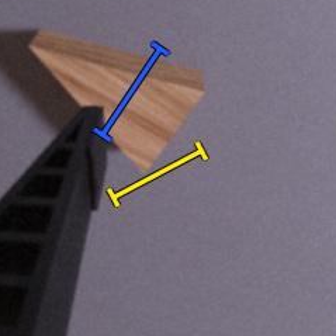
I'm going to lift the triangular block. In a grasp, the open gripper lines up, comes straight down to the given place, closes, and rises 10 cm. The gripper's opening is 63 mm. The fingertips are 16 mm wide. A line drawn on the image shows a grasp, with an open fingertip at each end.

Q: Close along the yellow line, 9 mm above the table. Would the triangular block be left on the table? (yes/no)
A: yes
